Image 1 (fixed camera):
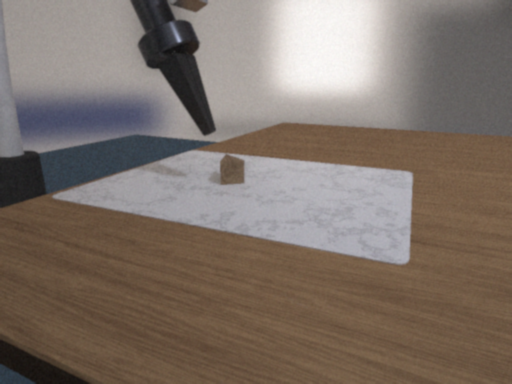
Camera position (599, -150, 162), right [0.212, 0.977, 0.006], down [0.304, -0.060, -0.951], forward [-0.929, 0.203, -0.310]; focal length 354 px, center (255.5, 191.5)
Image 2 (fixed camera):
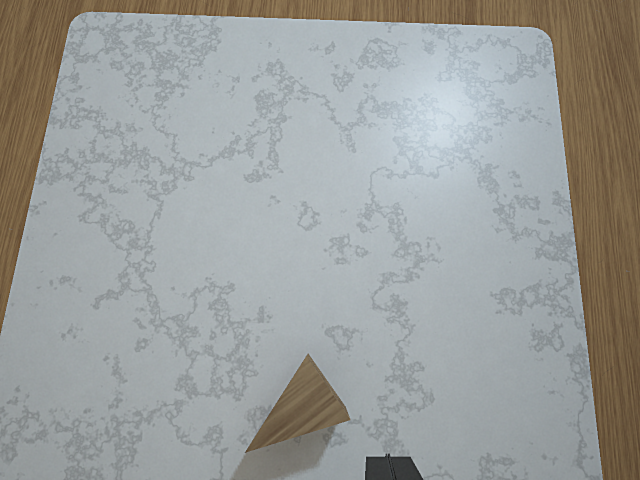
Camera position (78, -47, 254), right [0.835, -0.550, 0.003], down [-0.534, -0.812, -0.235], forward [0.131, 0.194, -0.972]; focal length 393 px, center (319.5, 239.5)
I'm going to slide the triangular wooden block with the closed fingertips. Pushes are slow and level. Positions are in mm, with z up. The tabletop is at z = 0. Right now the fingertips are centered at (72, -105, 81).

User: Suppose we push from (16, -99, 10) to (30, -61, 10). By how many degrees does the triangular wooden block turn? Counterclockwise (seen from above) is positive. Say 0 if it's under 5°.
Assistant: -44
